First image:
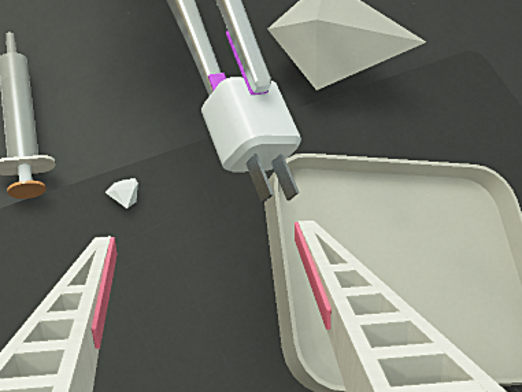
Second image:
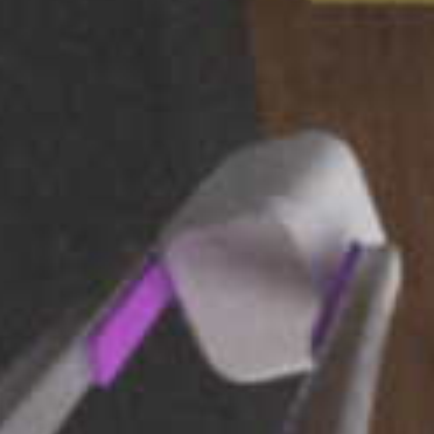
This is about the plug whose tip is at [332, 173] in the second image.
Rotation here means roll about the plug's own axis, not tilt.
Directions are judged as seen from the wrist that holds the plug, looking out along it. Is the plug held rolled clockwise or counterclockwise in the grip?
Counterclockwise

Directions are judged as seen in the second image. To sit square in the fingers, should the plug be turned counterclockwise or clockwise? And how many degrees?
15.8 degrees clockwise
